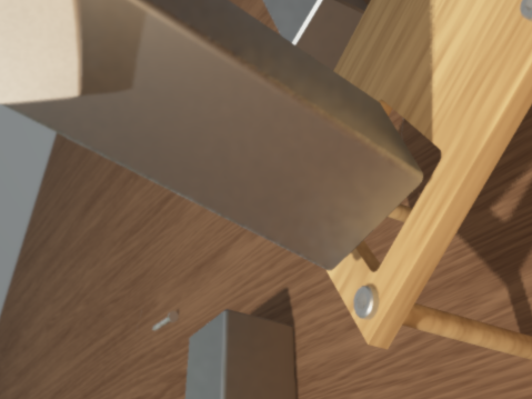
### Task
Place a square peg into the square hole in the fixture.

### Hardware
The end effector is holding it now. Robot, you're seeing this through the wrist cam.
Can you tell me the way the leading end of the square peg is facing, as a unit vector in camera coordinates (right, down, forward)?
[0.77, 0.51, 0.37]

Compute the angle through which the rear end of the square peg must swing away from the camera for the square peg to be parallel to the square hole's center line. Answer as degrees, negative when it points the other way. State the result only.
3

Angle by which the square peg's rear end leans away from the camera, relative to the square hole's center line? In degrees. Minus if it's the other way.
-3

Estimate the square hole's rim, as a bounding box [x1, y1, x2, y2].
[323, 97, 444, 276]

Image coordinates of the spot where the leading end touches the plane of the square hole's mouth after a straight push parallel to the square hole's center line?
[371, 187]

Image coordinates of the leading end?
[358, 183]

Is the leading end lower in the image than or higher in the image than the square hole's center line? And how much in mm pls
Lower, 2 mm

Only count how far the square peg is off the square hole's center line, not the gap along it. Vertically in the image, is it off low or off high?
Low

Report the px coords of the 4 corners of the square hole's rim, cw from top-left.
[379, 97], [444, 153], [374, 276], [323, 200]

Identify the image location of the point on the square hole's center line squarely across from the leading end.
[363, 174]

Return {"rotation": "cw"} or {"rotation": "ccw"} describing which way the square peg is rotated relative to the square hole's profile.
{"rotation": "cw"}

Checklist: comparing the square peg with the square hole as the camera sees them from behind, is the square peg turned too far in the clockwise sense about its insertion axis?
Yes

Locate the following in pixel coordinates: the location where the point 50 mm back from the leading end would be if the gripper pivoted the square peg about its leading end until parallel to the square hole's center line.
[156, 110]

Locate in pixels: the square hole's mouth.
[377, 179]

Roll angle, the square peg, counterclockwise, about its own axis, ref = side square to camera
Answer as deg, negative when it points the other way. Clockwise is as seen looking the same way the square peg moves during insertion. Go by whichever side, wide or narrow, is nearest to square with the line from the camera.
-24

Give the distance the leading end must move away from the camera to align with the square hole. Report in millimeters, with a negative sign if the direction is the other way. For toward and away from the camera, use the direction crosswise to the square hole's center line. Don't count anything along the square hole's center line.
-1

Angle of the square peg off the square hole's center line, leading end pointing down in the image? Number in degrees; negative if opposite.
9

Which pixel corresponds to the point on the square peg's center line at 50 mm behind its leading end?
[178, 75]

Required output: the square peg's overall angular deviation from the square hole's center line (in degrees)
10°
